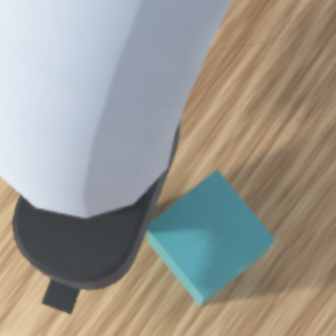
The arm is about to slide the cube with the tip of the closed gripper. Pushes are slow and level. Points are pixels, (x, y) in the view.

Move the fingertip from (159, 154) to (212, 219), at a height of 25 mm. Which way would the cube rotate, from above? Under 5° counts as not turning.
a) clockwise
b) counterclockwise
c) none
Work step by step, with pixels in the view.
In the view, it goes mostly down.
The center of mass is at (208, 241).
The push's line passes right of the center of mass.
Pushing down, right of the center of mass, turns it clockwise.
Answer: a
